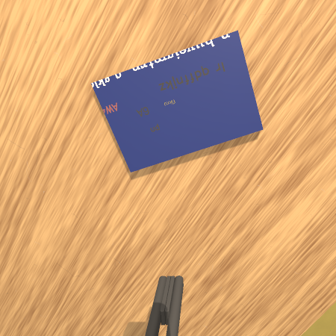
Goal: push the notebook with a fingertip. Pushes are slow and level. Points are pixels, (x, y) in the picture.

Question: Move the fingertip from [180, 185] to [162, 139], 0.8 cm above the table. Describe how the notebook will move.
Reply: It slides, and turns clockwise by about 15° (seen from above).
